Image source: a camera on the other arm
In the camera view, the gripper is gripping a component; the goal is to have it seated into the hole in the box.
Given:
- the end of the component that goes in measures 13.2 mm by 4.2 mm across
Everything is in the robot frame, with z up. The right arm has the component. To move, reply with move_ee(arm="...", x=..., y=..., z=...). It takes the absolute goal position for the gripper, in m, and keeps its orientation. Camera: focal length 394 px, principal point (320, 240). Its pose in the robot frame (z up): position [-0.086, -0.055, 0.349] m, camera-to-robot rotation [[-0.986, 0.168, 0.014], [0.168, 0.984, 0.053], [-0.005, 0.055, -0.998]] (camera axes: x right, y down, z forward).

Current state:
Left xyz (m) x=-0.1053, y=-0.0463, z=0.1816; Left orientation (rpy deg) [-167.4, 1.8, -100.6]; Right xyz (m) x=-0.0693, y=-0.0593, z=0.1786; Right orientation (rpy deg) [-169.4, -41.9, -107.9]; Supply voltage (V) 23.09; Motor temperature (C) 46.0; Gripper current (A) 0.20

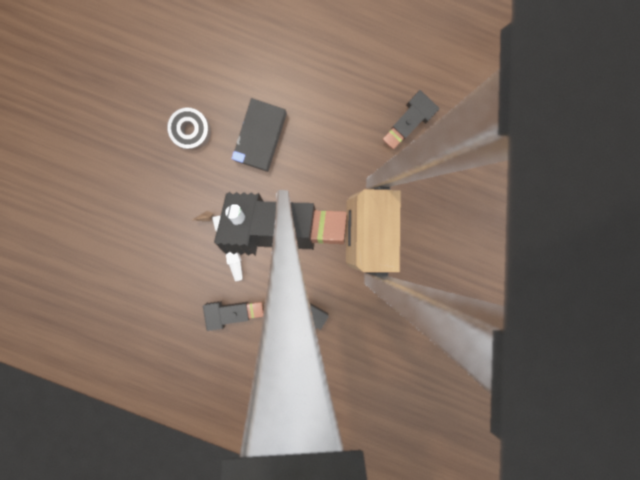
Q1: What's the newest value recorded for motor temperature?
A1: 46.0 C
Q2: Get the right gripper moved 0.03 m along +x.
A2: move_ee(arm="right", x=-0.0393, y=-0.0593, z=0.1786)
